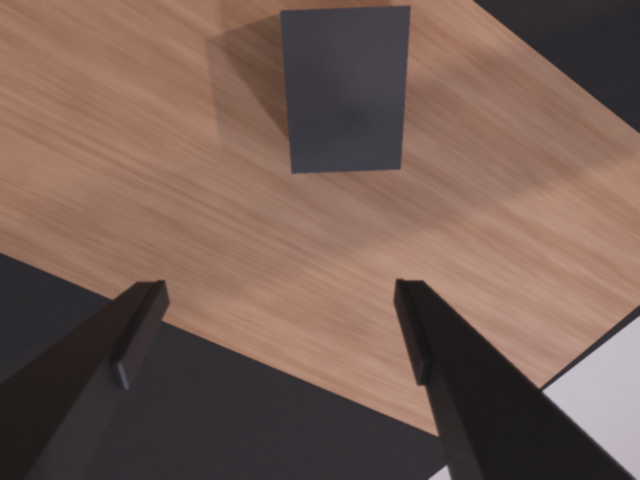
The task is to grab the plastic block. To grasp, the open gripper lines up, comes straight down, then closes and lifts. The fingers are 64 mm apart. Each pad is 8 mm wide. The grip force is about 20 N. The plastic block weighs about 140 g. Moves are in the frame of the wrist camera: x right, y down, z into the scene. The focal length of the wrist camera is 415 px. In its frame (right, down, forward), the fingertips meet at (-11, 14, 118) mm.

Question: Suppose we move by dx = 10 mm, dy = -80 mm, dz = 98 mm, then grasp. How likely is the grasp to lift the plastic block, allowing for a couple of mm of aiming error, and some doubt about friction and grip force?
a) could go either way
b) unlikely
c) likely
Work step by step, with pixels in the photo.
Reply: Open fingertips: (256, 114) and (379, 115)
Their height above the table: 15 mm
Way in: a finger hits the plastic block at (389, 119).
Answer: b

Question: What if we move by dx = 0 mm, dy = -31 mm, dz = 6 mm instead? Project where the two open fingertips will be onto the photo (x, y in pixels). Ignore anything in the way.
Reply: (175, 183) and (390, 183)

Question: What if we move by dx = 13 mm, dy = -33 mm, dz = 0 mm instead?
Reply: (215, 175) and (440, 175)

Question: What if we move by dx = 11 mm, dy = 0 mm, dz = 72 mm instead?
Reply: (249, 271) and (389, 271)

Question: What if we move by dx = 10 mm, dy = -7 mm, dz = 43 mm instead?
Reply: (234, 258) and (399, 257)

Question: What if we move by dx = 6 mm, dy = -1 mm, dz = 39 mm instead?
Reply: (222, 275) and (392, 274)

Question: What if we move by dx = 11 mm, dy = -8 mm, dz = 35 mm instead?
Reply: (234, 258) and (407, 257)

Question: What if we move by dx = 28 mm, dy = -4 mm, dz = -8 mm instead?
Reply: (265, 280) and (506, 279)

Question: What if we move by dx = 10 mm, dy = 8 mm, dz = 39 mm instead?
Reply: (231, 298) and (400, 297)
